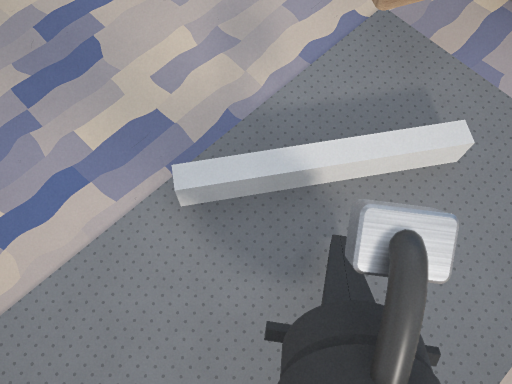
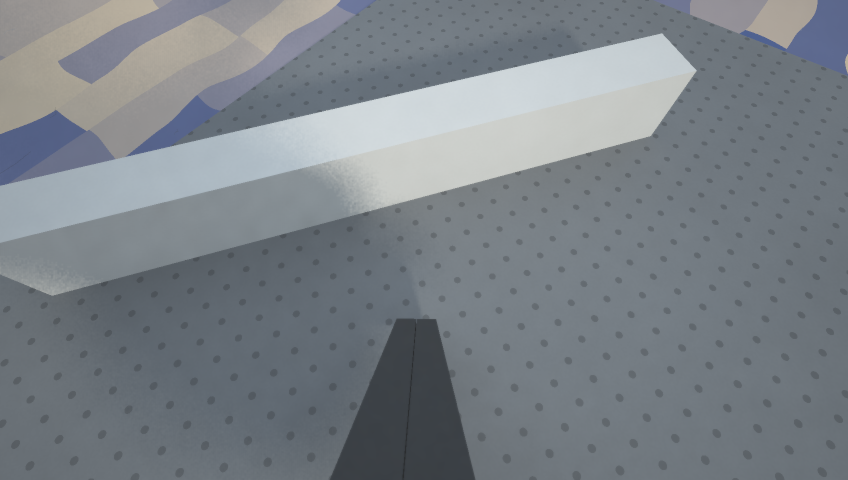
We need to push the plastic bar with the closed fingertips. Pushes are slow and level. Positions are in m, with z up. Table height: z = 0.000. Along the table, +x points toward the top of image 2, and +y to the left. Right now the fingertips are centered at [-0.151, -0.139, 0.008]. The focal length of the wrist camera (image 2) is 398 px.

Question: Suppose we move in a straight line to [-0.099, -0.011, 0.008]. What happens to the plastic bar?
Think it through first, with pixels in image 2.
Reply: The push goes from [416, 330] to [53, 183].
In image 2, it goes mostly left.
The center of mass is at [368, 159]. Projected to the push's height, it's at [371, 173].
The push's line passes below the center of mass.
Pushing left, below the center of mass, turns it clockwise.
Answer: It slides, and turns clockwise by about 15° (seen from above).

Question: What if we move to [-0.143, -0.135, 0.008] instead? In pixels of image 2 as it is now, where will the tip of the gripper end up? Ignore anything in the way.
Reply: [402, 303]
